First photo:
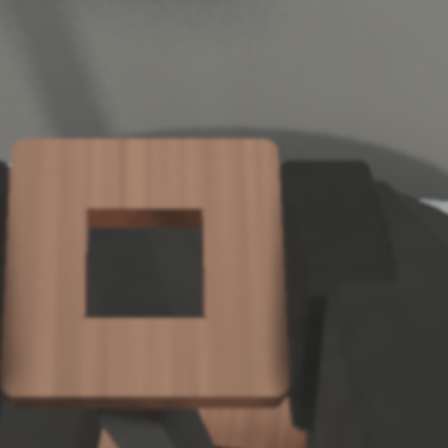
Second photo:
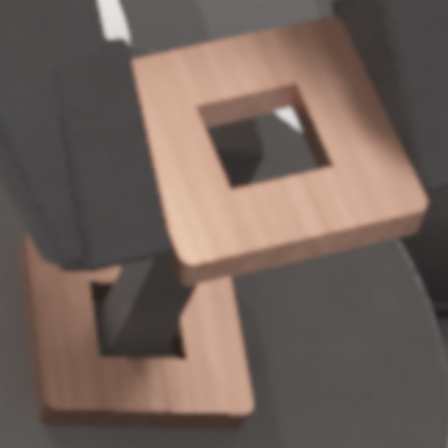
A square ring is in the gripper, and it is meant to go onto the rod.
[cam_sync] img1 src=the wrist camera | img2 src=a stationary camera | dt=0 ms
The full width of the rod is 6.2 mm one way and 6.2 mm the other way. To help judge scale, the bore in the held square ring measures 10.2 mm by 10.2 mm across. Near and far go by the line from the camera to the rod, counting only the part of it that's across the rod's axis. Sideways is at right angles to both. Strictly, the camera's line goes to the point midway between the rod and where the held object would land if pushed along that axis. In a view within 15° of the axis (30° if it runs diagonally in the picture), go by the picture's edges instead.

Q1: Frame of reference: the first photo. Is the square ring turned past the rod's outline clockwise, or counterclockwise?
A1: counterclockwise
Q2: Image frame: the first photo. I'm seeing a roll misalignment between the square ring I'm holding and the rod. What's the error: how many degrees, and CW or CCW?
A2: 10.8° CCW
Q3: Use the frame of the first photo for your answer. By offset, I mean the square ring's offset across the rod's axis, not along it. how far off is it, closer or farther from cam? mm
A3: farther, 6.6 mm
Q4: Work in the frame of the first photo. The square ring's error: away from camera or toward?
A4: Away from the camera.
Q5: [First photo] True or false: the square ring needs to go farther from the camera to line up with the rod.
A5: False
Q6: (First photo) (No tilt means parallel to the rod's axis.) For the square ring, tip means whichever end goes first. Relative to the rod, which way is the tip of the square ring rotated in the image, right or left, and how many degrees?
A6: Left, 8.7 degrees
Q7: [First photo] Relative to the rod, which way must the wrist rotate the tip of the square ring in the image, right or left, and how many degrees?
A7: Right, 8.7 degrees
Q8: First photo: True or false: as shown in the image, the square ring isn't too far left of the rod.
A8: True
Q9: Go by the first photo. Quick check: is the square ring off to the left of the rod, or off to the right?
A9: It's off to the right.
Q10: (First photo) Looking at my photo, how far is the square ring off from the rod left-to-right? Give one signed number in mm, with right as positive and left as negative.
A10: +5.3 mm
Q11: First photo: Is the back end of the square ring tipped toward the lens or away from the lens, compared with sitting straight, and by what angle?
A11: Toward the lens, 6.0°
